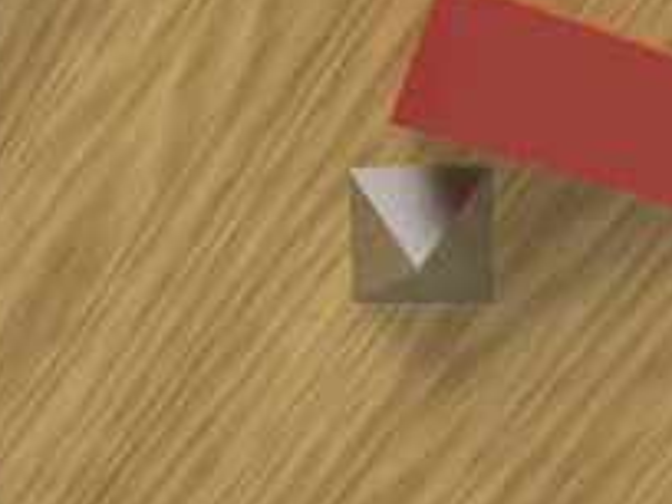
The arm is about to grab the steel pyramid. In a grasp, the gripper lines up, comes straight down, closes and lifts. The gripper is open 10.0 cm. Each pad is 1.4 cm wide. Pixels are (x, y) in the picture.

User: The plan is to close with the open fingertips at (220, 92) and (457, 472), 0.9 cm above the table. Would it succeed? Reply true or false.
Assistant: false
